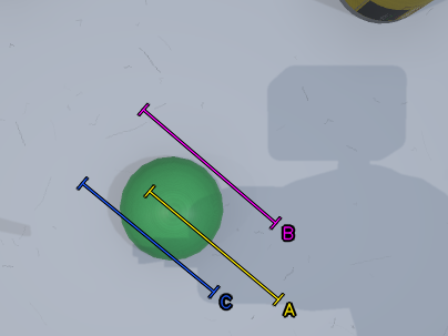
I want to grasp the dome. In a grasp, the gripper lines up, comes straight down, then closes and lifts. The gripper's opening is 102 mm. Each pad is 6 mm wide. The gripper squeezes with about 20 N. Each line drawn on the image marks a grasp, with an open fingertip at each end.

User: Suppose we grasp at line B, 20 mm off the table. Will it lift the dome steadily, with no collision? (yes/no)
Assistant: no
